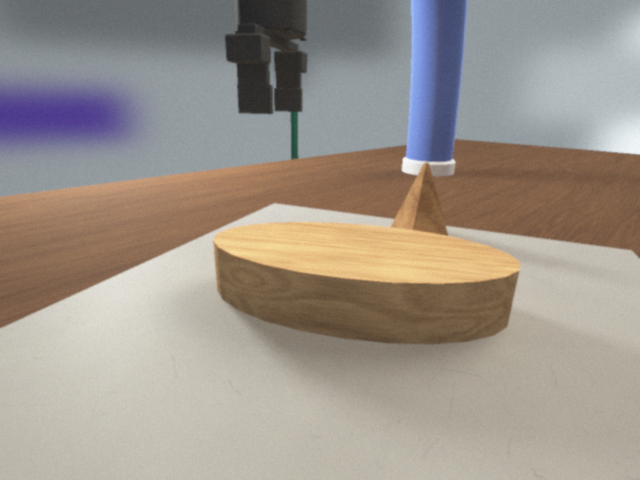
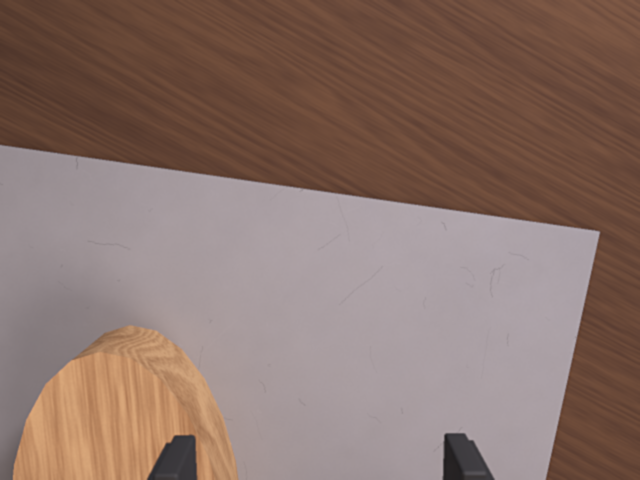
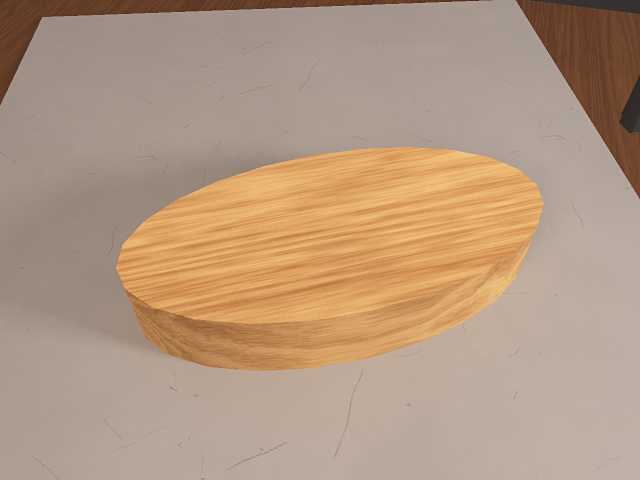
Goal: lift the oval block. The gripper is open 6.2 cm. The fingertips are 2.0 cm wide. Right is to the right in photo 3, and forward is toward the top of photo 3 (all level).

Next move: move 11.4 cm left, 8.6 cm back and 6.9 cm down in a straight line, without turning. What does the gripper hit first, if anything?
Nothing
